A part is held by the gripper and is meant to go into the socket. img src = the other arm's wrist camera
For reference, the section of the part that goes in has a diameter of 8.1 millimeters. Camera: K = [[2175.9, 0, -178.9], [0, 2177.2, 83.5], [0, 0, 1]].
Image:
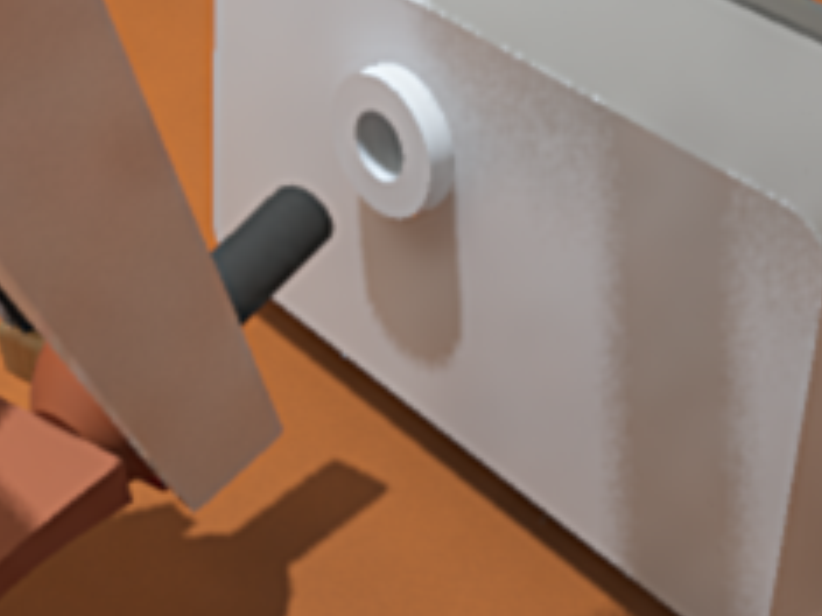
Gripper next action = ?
Swing the part's back end 20 deg toward the top of the picture and 5 deg further from the camera, pivoting on its tip. Shift the part 4.2 mm toward the top of the picture and 3.2 mm nearer to the camera. Then guide it straight in.
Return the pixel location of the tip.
(305, 212)
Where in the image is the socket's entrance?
(378, 145)
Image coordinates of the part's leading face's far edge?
(286, 220)
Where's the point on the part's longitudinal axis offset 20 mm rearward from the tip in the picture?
(193, 321)
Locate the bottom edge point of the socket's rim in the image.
(392, 180)
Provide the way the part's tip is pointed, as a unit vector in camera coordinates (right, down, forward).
[0.70, -0.55, 0.46]
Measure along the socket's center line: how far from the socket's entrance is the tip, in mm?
10.1 mm
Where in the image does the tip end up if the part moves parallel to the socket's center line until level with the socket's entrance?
(377, 186)
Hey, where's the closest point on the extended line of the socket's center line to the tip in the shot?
(305, 171)
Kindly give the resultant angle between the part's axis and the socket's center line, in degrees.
20
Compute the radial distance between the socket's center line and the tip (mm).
5.3
